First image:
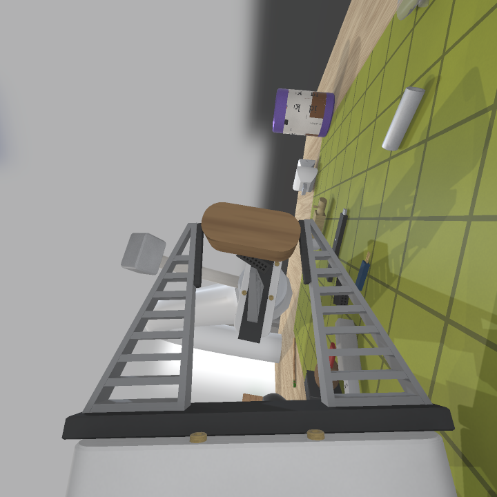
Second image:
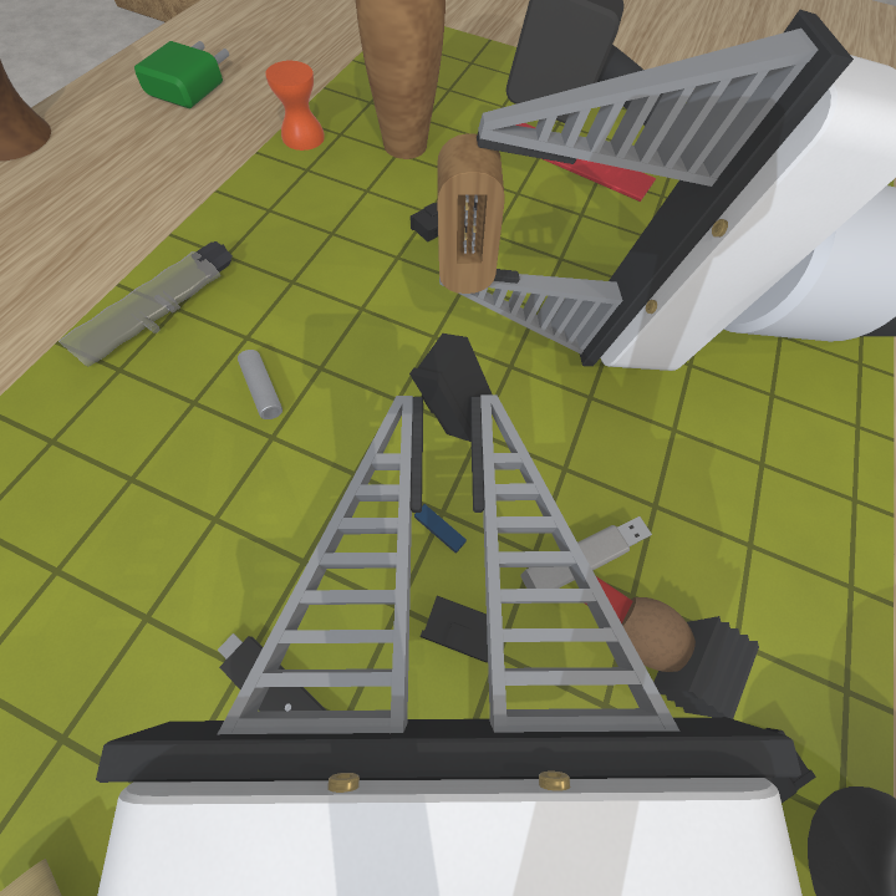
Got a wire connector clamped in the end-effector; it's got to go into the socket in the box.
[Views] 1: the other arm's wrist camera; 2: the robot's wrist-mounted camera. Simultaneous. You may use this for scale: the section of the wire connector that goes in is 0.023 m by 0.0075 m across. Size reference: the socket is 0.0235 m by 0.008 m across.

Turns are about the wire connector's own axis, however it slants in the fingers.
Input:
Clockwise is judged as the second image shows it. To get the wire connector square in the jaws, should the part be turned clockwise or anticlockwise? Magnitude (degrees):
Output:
clockwise, 24 degrees
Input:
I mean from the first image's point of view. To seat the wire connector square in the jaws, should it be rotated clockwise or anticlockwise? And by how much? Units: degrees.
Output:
anticlockwise, 24 degrees
